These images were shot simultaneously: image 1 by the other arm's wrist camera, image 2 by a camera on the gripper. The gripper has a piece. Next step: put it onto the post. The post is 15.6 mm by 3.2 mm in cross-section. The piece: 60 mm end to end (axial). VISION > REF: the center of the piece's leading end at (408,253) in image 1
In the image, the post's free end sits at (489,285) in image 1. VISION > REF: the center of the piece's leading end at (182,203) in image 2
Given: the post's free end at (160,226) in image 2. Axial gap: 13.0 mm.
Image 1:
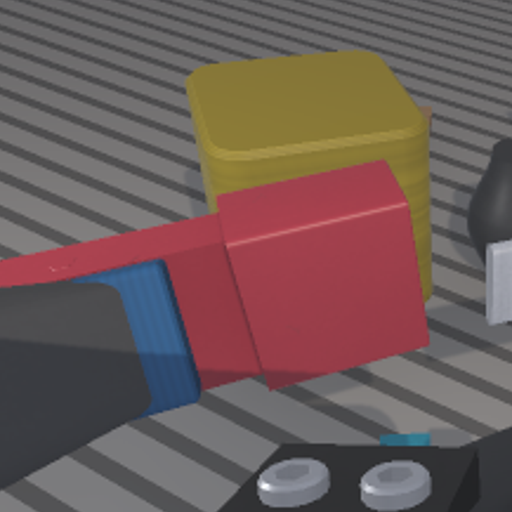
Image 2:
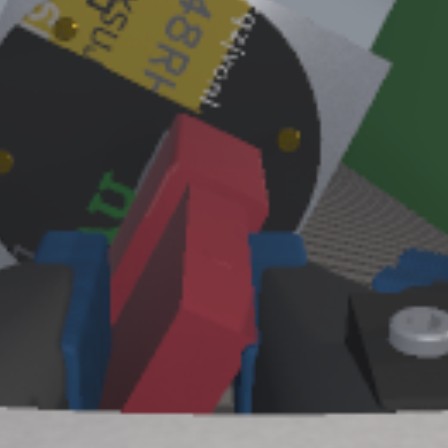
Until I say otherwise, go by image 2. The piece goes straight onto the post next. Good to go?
No. Tilt the piece's tail end 4 degrees right and 4 degrees to the near side, pivoting on its leading end. Shift the piece 4.0 mm left and 7.8 mm to the far side. Then push it straight on.
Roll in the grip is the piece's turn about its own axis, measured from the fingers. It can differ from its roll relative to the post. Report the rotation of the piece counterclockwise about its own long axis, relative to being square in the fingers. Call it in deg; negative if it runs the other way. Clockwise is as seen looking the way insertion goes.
-26
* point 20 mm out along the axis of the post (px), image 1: (367,311)
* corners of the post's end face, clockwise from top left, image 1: (486,241), (493,252), (492,328), (485,317)
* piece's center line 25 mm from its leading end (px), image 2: (176,270)
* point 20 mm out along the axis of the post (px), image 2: (161,267)
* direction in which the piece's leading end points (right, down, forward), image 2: [0.11, -0.25, 0.96]
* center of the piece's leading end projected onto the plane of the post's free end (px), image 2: (179,181)
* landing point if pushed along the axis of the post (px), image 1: (488,238)
